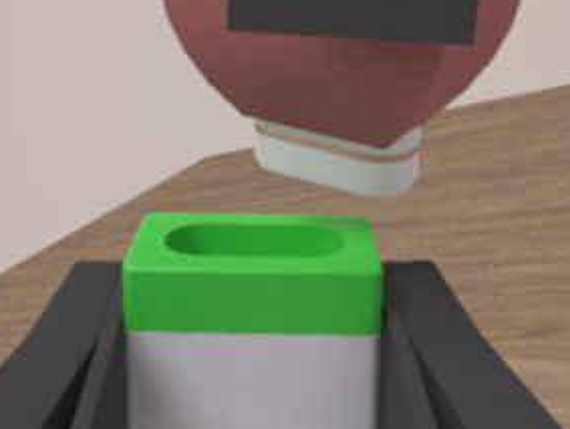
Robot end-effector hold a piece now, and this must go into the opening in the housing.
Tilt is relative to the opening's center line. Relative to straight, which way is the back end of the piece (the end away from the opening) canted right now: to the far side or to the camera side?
Camera side
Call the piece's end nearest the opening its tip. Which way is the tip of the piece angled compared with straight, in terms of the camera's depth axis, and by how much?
Away from the camera, 5°
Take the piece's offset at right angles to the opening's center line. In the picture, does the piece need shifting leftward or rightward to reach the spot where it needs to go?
It needs shifting leftward.
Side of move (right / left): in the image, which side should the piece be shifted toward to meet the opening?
Left
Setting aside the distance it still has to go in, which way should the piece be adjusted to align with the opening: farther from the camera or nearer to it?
Nearer
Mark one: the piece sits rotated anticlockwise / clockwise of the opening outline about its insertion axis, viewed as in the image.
clockwise
